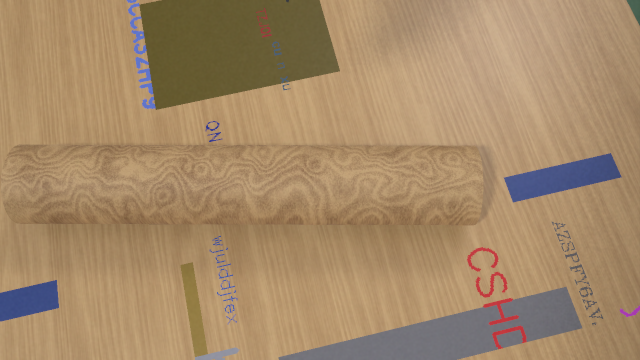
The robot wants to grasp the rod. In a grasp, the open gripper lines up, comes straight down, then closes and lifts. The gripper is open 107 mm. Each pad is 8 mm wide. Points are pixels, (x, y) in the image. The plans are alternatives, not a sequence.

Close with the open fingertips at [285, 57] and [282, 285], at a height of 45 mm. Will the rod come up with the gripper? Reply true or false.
false

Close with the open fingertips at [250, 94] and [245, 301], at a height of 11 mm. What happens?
It's held firmly, and lifts cleanly.

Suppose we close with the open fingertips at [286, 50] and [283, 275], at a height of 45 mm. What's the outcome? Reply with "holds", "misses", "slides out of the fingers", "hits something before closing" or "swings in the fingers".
misses

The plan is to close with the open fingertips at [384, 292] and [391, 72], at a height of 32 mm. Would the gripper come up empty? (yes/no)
yes

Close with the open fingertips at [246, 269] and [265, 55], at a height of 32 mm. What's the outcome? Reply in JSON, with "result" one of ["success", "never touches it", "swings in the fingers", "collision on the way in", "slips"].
{"result": "slips"}

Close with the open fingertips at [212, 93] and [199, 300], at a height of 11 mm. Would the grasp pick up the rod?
Yes

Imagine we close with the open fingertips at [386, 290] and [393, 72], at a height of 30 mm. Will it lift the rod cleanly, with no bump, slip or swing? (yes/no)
no

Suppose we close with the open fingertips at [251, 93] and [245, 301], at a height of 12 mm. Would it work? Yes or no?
Yes

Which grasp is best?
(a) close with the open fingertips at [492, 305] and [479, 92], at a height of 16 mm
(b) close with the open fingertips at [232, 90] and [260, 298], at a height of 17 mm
(b)

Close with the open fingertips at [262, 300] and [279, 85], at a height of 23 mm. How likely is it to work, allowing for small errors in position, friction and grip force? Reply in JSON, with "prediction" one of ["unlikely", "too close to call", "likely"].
{"prediction": "too close to call"}
